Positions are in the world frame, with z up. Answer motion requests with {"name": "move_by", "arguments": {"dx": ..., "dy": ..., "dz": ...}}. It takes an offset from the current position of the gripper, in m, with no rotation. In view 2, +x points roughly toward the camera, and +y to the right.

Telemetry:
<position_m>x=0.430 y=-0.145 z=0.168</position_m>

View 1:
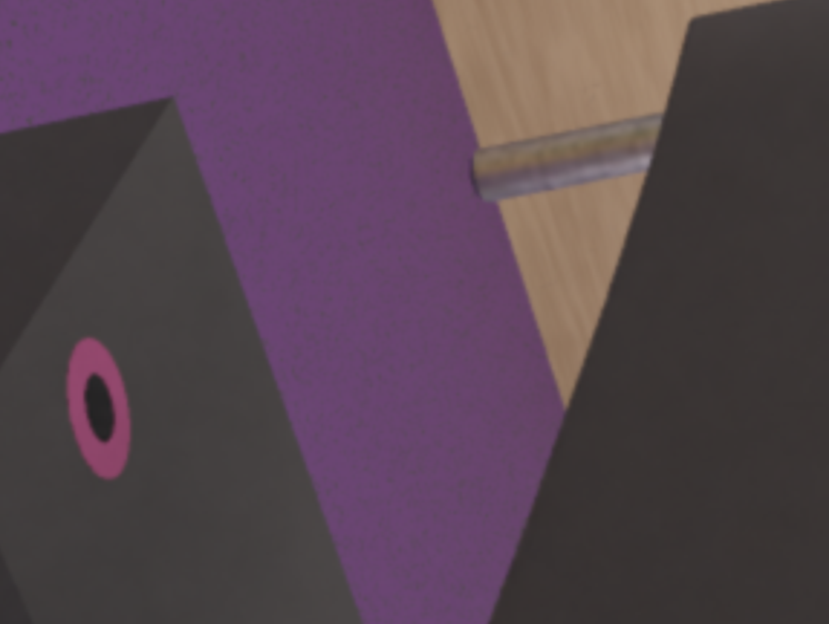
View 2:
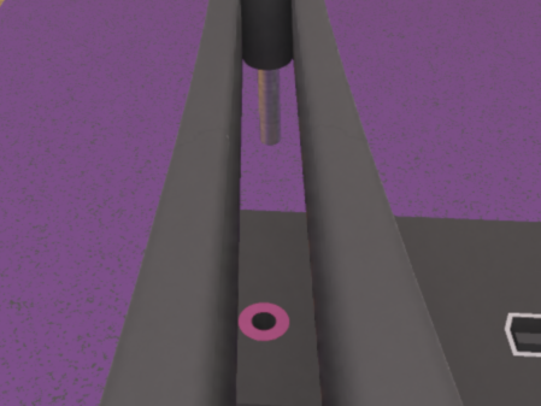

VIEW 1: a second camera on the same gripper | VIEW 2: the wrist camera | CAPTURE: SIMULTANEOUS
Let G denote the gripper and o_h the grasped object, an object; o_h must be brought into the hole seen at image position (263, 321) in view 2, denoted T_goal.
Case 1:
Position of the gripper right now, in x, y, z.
x=0.430 y=-0.145 z=0.168

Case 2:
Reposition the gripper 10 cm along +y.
{"name": "move_by", "arguments": {"dx": 0.000, "dy": 0.100, "dz": 0.000}}

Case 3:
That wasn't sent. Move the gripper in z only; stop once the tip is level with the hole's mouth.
{"name": "move_by", "arguments": {"dx": 0.000, "dy": 0.000, "dz": -0.021}}
